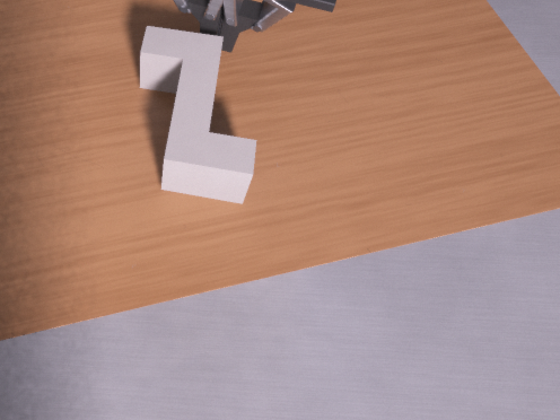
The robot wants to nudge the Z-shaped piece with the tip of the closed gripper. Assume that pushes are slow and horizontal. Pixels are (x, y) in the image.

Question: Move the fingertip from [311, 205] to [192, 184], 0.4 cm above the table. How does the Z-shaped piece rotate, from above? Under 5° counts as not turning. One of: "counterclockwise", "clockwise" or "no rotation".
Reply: clockwise

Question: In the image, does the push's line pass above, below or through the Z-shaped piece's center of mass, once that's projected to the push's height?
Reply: Below it

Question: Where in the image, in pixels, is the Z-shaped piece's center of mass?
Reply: [192, 111]

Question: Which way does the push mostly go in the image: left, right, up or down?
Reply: left
